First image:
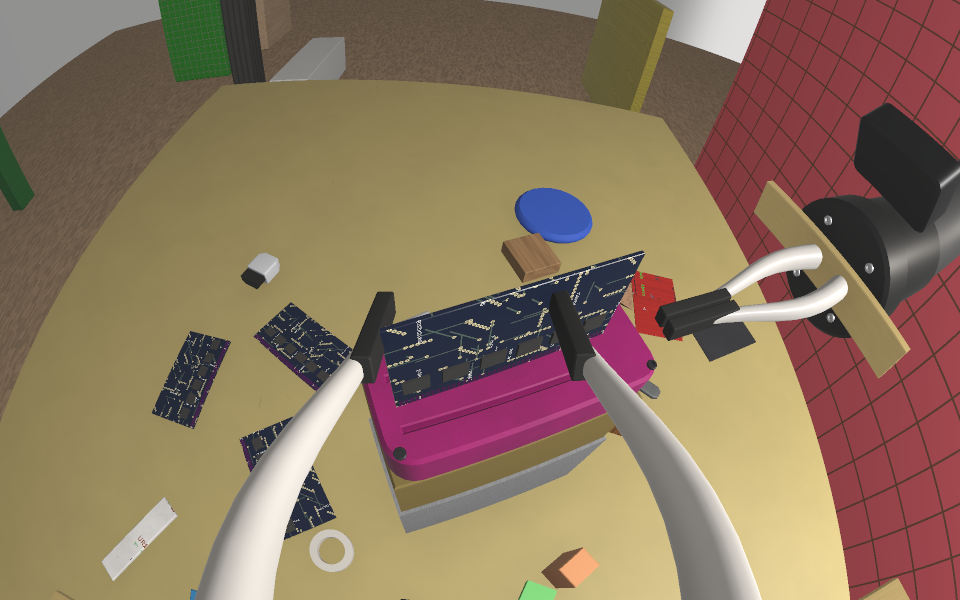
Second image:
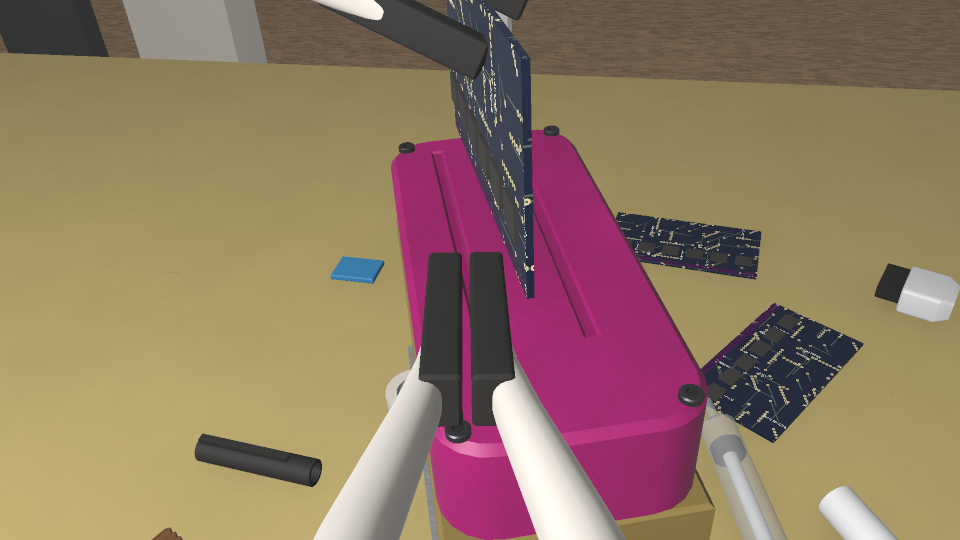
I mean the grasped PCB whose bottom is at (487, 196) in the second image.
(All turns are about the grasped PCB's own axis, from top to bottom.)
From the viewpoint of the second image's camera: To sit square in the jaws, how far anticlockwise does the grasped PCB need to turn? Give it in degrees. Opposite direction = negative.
-22
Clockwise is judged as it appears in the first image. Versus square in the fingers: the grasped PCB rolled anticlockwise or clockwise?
Anticlockwise
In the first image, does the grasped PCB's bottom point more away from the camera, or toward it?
Away
